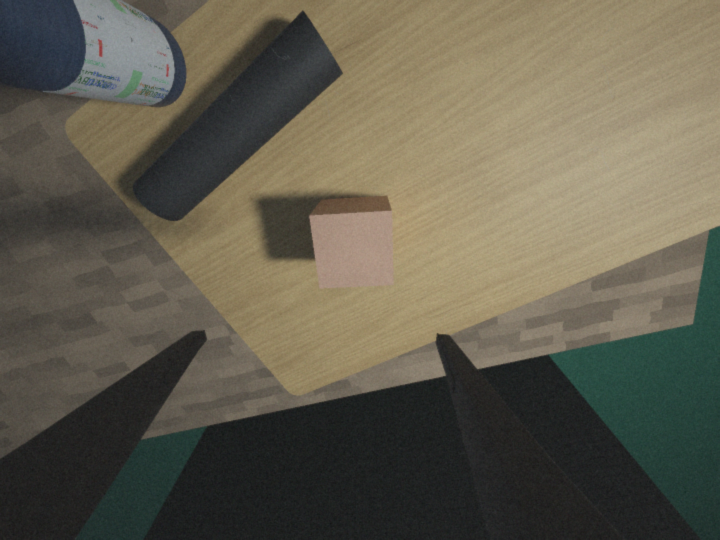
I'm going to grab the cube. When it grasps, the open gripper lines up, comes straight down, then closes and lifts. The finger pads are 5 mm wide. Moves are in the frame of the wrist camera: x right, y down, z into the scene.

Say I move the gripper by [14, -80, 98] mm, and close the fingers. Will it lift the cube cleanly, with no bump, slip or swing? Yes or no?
No

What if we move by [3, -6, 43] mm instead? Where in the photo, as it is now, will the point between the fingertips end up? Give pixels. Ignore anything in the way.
[336, 307]

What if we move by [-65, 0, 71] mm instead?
[234, 311]

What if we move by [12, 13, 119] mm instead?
[354, 318]

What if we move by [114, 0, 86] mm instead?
[499, 308]

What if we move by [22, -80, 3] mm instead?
[374, 140]

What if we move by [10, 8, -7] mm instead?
[343, 360]

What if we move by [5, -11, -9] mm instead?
[330, 313]

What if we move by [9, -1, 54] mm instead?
[347, 313]
